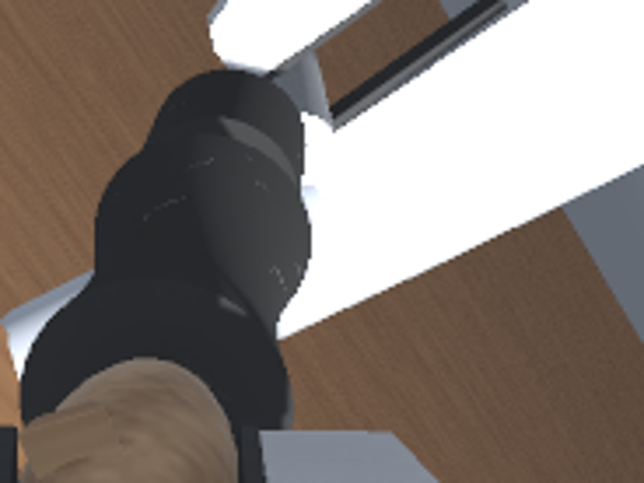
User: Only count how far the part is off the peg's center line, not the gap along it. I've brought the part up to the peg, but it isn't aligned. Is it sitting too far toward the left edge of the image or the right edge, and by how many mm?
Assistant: The left edge, 7 mm

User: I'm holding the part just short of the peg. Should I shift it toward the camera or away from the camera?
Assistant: I should shift it away from the camera.

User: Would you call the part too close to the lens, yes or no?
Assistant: Yes

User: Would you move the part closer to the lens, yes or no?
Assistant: No

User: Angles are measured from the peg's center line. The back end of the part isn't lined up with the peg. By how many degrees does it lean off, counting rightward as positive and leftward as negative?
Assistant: -5°
